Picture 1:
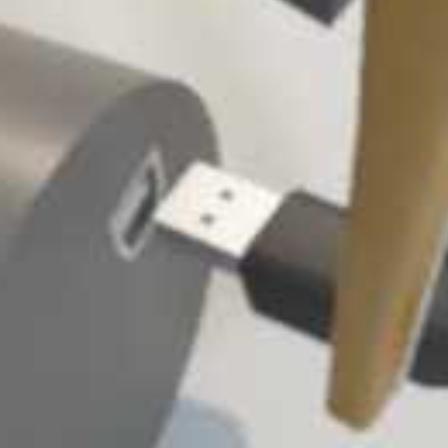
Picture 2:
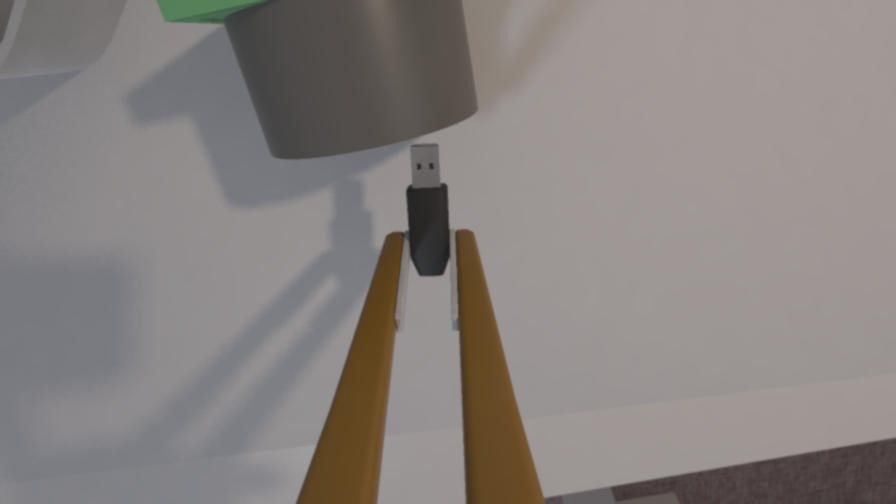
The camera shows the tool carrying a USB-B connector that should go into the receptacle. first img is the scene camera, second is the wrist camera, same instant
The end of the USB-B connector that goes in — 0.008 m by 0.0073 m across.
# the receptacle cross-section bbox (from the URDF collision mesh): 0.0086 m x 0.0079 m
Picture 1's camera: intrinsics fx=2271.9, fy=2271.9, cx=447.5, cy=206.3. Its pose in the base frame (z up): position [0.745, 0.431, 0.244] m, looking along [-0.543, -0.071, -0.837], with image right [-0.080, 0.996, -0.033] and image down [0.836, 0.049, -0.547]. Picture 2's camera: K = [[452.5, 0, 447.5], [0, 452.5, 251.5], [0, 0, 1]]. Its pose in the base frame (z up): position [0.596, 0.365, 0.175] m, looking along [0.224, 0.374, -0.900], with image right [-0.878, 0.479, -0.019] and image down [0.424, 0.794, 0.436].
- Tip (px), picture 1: [181, 210]
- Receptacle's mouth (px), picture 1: [139, 209]
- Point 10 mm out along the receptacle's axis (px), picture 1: [223, 238]
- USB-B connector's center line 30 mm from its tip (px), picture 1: [420, 312]
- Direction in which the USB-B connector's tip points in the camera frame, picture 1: [-0.85, -0.34, 0.41]
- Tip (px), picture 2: [424, 144]
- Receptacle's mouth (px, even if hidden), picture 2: [421, 123]
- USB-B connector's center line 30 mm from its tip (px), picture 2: [430, 244]
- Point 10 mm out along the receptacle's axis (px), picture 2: [428, 157]
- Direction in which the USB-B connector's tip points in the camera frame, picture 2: [-0.04, -0.95, -0.31]
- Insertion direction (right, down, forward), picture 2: [-0.18, -0.89, -0.42]
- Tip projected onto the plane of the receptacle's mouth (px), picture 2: [420, 125]
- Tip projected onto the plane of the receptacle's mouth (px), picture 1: [135, 194]
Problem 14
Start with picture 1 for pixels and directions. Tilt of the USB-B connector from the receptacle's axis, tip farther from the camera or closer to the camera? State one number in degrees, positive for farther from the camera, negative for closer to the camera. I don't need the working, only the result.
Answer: +10
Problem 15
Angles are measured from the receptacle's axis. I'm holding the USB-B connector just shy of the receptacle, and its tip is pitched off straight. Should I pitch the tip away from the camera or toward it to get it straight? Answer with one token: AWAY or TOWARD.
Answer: TOWARD
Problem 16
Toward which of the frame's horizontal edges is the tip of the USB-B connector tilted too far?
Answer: Toward the top edge
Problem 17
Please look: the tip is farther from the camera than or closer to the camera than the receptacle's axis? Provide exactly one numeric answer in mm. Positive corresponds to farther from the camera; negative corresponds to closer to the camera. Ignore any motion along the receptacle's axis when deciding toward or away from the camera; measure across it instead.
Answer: -2.7
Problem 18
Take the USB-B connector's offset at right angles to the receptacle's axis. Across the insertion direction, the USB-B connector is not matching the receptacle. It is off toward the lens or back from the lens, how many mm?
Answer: Toward the lens, 2.7 mm.
